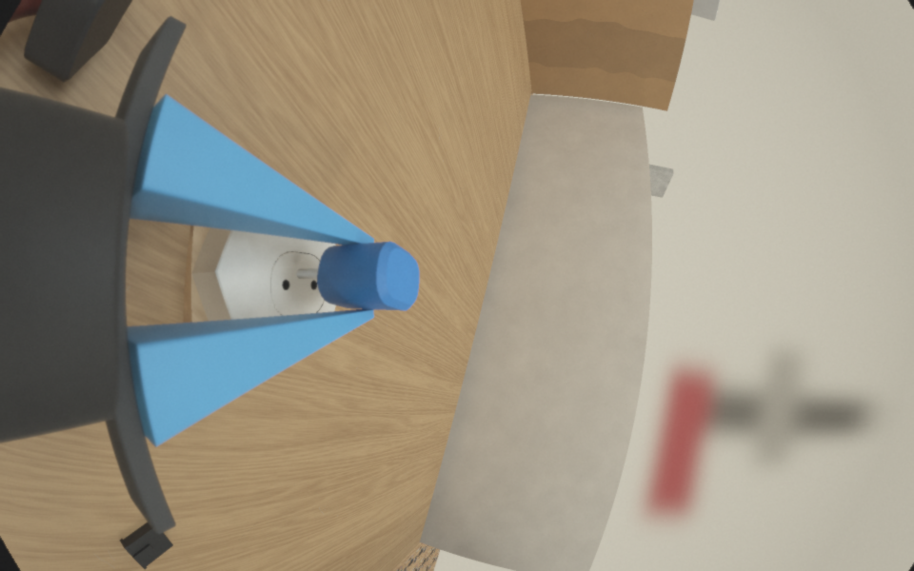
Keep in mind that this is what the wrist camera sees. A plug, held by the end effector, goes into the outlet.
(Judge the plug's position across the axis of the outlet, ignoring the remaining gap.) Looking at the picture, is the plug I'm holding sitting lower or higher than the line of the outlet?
higher
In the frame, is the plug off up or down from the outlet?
up
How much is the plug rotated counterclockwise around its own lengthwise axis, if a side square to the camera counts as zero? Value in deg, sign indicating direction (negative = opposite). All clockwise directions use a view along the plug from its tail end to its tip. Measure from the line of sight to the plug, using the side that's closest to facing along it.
-14
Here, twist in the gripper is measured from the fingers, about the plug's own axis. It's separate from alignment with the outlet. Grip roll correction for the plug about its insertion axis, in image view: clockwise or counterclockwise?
counterclockwise
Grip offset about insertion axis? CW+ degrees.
+12°
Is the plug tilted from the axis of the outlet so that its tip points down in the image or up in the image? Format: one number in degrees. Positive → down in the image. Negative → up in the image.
0
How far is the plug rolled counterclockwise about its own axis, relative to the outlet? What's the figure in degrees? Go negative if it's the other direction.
-12
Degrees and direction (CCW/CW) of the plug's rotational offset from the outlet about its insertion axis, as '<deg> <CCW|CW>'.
12 CW
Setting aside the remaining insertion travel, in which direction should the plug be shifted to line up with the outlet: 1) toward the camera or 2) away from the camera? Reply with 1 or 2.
1
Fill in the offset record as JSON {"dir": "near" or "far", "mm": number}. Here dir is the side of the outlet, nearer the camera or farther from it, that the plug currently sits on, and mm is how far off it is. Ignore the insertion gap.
{"dir": "far", "mm": 3.3}
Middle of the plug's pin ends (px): (313, 278)
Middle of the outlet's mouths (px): (300, 285)
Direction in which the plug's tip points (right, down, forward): [-0.96, 0.00, 0.29]
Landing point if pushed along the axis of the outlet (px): (305, 278)
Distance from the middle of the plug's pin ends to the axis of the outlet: 4.3 mm
